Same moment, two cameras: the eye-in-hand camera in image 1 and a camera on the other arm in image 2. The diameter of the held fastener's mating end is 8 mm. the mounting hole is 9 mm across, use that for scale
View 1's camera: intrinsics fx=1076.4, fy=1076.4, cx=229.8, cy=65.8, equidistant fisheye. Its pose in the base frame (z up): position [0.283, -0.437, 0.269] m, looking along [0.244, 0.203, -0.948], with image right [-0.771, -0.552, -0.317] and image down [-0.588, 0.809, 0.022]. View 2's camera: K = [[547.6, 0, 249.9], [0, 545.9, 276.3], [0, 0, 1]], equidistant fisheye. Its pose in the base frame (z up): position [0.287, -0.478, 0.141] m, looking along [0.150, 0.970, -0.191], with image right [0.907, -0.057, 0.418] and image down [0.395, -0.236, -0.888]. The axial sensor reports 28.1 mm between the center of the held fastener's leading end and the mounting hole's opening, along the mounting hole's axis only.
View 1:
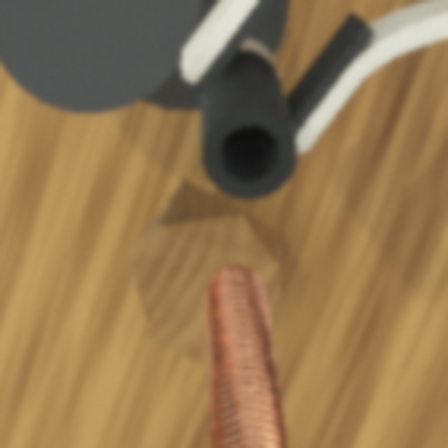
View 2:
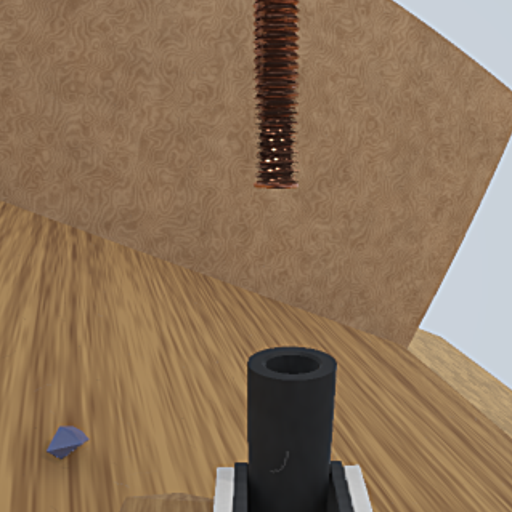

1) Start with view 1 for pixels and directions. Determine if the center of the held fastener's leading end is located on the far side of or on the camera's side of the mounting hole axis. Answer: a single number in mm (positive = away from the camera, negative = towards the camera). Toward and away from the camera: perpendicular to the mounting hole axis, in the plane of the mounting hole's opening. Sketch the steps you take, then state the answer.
View 1: leading end at [236, 290], mounting hole at [250, 155]
View 2: leading end at [275, 187], mounting hole at [292, 362]
Let g be the gap along the axis, d the offset away from view 1's camera, and s the offset to the right in view 1
s ≈ -3.9 mm
In view 1 it looks 17.4 mm out along the axis: 0.35 g + 0.94 d + 0.03 s = 17.4
In view 2 it looks 29.2 mm out along the axis: 0.93 g + 0.26 d - 0.28 s = 29.2
Solving: g = 27.9 mm, d = 8.2 mm
Answer: +8.2
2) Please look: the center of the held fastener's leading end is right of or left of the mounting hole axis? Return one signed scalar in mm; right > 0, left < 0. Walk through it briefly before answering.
Leading end at [236, 290], mounting hole at [250, 155]
Gap along the axis ≈ 28.1 mm
Pushed straight in, it lands at [229, 206]
Its miss has a component of 25.8 px left
Scale that way ≈ 6.53 px/mm
Offset = 25.8 / 6.53 = 4.0 mm
Answer: -4.0
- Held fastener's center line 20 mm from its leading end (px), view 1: [242, 371]
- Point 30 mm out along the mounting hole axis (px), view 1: [261, 237]
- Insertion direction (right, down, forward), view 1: [-0.03, -0.27, 0.96]
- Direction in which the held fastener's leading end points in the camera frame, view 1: [-0.03, -0.27, 0.96]
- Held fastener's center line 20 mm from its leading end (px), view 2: [276, 69]
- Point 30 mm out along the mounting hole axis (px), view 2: [295, 178]
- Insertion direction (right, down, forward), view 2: [0.00, 0.97, 0.23]
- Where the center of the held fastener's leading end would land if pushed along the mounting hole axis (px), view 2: [274, 344]
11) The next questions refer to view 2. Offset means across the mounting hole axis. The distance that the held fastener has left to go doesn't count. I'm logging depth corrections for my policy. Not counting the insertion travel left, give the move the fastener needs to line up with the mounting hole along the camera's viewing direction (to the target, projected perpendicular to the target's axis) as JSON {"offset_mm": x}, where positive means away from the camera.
{"offset_mm": -8.5}
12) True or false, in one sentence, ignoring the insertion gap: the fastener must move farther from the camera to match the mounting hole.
False, it must not move farther from the camera.
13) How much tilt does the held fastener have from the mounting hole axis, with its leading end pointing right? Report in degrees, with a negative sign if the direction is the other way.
0
